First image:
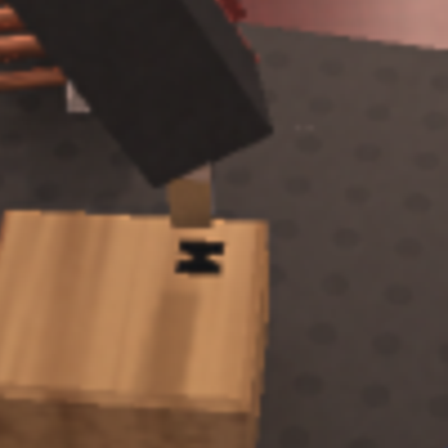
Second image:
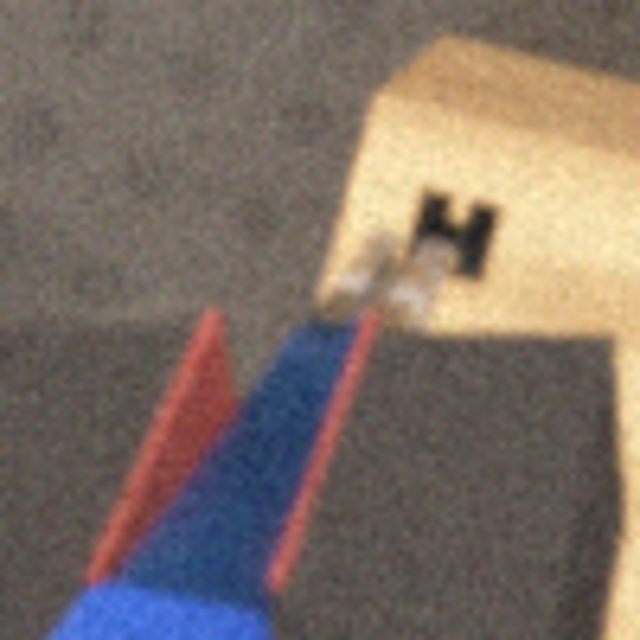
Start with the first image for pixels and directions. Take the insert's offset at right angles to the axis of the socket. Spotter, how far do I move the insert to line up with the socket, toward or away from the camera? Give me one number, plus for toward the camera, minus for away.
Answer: +1.6 mm

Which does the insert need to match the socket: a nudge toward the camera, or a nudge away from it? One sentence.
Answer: It needs a nudge toward the camera.

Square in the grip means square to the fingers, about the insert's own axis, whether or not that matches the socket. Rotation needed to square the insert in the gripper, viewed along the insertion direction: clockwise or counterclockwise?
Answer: Counterclockwise

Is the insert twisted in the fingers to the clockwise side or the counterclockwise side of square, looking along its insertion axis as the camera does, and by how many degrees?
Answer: the clockwise side, 13.5 degrees
